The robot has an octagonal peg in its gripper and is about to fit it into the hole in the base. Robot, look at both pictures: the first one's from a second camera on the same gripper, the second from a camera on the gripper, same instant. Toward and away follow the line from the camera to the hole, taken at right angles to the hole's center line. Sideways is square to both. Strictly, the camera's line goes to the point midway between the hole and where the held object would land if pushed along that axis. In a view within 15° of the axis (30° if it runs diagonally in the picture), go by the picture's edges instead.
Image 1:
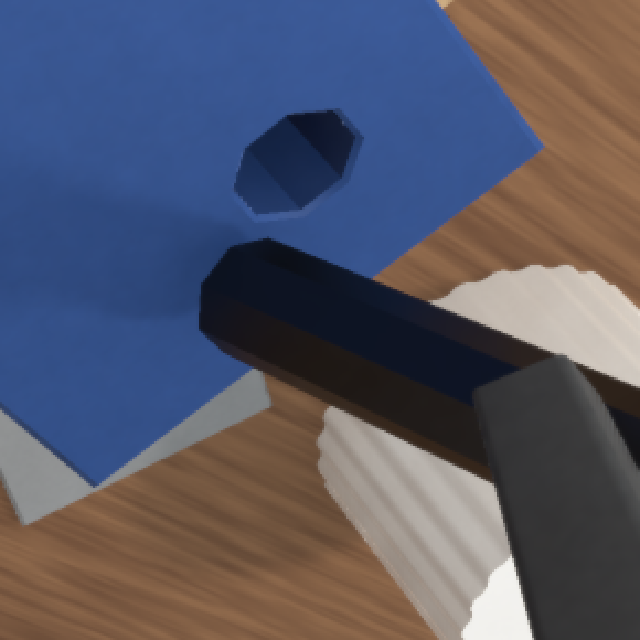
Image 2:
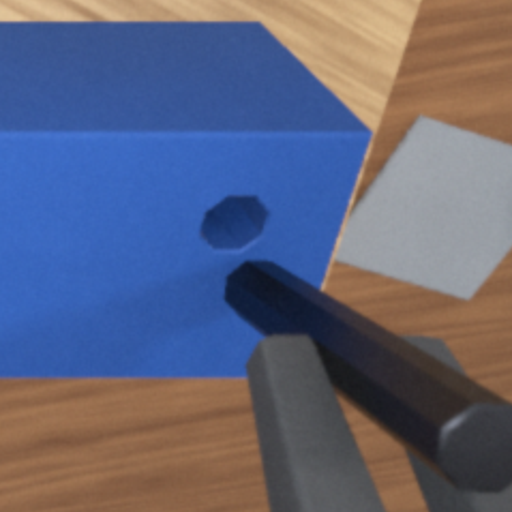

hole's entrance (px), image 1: (296, 166)
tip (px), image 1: (242, 294)
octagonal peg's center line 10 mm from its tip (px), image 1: (367, 349)
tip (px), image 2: (254, 288)
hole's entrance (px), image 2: (234, 225)
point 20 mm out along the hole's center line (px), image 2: (304, 328)
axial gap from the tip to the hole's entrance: 2 mm
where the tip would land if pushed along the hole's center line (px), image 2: (246, 276)
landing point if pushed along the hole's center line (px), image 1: (222, 269)
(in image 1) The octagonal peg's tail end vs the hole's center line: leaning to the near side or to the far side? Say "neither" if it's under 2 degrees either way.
near side
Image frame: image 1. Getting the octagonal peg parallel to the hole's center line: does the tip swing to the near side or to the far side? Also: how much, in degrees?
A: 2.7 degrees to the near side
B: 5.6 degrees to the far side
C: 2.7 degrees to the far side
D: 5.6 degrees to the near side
D
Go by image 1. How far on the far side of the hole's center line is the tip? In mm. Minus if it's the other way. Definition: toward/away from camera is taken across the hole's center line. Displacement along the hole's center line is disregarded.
3
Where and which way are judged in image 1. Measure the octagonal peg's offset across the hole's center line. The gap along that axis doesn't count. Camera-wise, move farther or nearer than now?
Nearer
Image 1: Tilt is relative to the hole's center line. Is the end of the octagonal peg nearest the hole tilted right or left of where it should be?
left
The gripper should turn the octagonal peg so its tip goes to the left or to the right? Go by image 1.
So the tip goes to the right.
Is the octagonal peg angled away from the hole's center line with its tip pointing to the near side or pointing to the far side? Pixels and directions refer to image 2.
far side
